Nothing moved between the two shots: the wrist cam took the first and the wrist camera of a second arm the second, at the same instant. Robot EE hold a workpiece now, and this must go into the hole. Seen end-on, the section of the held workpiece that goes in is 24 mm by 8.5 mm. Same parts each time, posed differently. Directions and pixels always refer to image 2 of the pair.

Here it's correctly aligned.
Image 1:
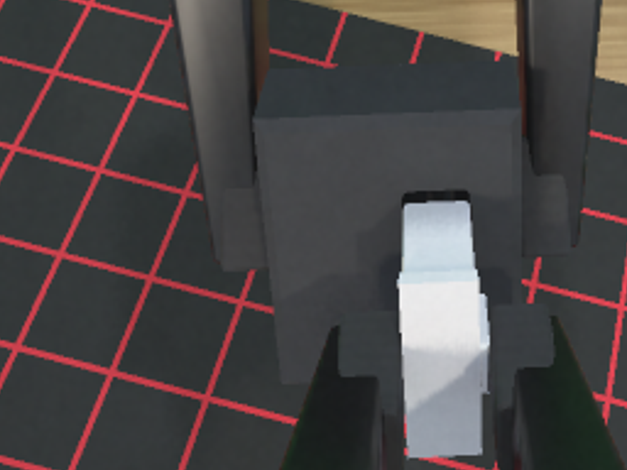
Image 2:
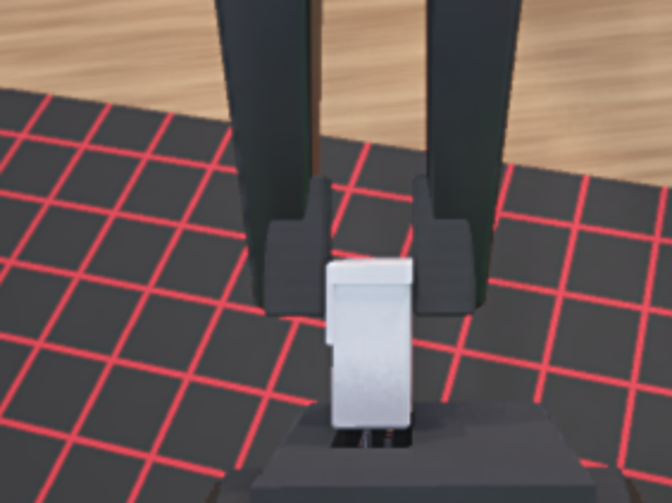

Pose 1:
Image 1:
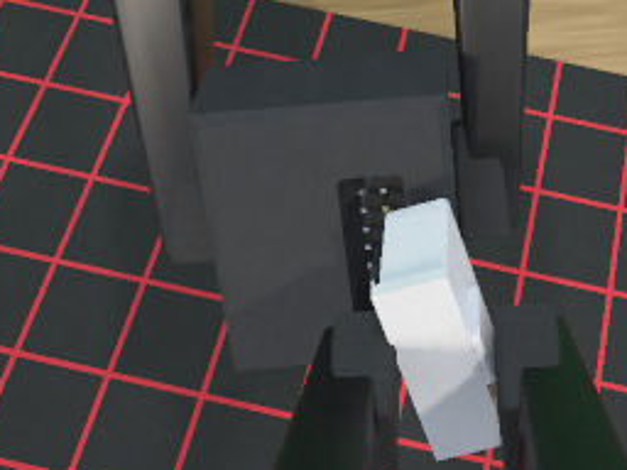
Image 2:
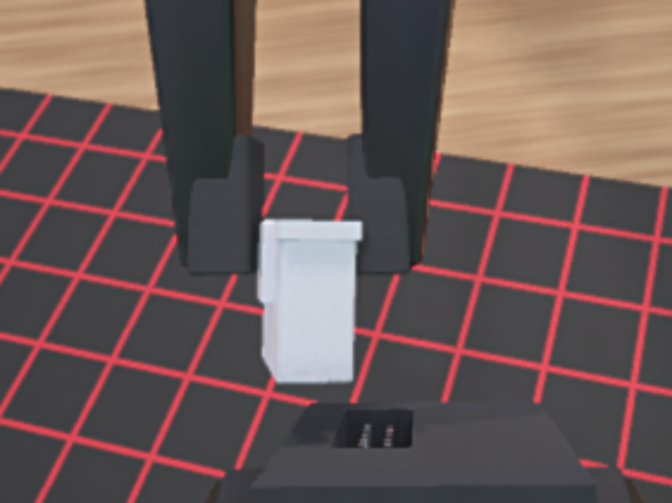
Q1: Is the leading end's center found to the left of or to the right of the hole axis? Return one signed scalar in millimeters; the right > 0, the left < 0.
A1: -8.8
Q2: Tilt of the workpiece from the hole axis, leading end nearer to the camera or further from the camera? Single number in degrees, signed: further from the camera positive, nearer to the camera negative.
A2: 0.0
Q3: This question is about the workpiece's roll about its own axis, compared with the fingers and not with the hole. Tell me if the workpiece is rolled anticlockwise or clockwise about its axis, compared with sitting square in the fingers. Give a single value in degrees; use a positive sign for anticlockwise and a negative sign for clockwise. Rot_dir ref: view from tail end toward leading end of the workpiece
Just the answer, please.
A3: 15.2
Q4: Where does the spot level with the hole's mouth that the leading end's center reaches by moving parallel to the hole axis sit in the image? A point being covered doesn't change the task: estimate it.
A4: (303, 427)
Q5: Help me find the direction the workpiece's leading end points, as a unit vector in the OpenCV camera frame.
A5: [-0.02, 1.00, -0.09]

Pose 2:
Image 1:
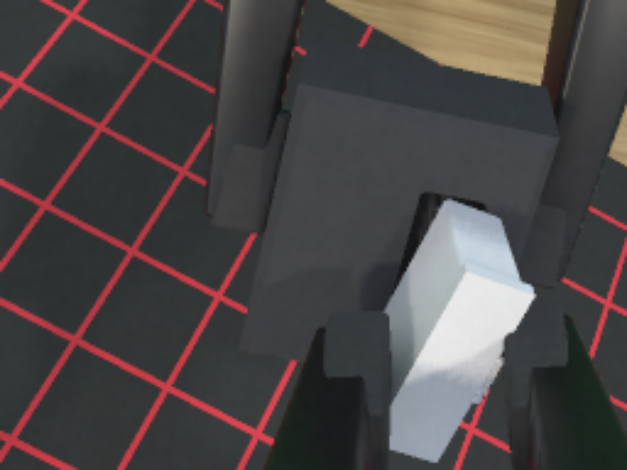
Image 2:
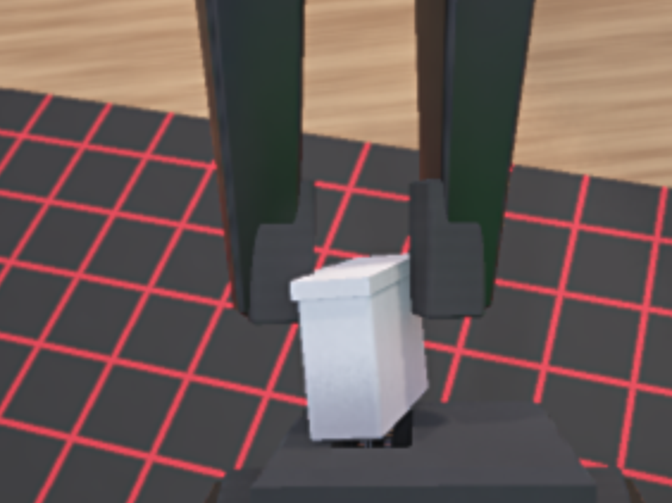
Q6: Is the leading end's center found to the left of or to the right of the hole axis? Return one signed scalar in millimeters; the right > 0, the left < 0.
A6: -0.2
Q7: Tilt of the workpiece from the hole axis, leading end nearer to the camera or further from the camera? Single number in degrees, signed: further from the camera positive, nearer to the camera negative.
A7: 3.2
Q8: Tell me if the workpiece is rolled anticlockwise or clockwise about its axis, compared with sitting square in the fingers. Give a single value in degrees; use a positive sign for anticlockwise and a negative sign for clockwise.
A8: -28.4
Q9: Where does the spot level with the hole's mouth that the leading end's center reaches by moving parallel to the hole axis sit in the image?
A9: (374, 427)
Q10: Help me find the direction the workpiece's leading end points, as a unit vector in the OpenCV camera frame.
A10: [0.09, 1.00, -0.03]

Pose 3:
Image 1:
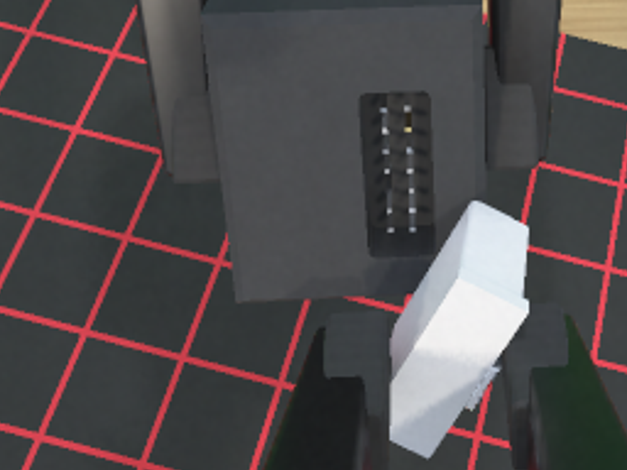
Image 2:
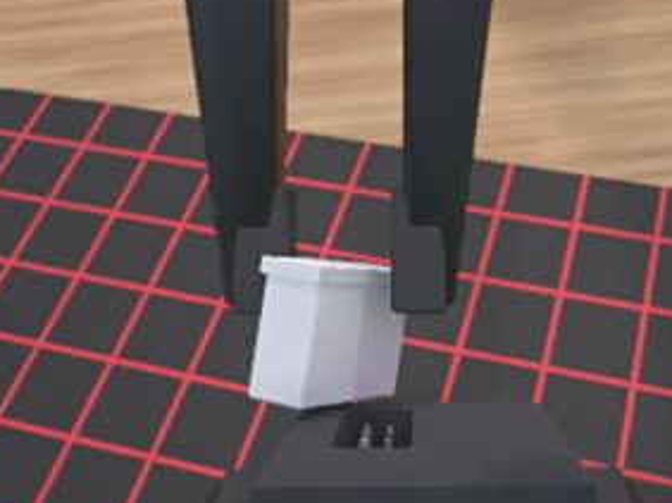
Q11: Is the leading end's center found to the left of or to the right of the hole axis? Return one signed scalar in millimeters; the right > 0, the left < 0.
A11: -6.4
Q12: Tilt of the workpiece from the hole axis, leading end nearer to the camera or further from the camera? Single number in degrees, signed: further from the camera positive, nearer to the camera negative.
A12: 1.0
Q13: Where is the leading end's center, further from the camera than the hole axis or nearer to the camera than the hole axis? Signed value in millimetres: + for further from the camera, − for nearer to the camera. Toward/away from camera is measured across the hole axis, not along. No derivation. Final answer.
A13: 15.5
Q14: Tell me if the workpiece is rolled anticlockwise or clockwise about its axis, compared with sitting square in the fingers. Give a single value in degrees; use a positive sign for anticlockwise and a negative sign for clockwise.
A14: -28.5
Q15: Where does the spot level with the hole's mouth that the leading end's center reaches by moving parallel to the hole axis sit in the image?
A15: (325, 406)
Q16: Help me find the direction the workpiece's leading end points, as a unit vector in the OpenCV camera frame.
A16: [-0.14, 0.99, -0.09]
